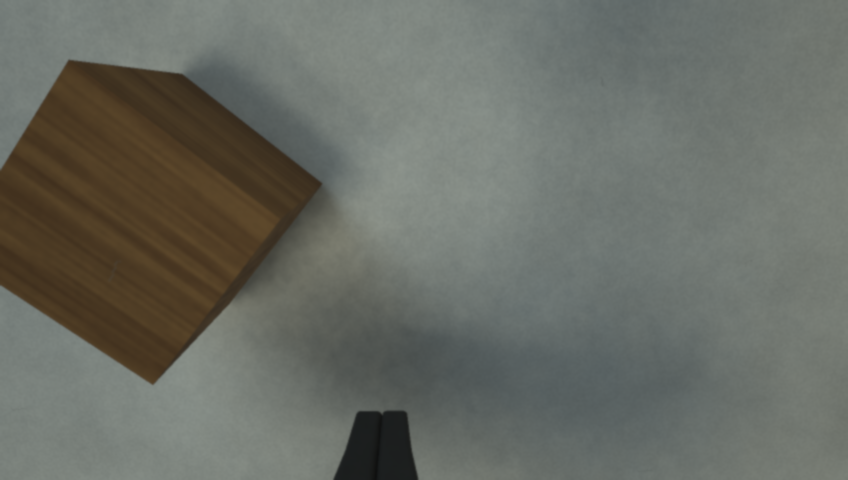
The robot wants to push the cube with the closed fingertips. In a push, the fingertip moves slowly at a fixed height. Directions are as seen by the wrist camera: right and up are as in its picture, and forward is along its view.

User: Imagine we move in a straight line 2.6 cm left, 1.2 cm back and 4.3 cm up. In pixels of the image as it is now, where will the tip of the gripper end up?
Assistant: (239, 221)

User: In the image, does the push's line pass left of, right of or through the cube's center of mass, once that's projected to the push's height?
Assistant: Right of it

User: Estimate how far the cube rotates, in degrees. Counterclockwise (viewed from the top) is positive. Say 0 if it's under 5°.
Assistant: 22
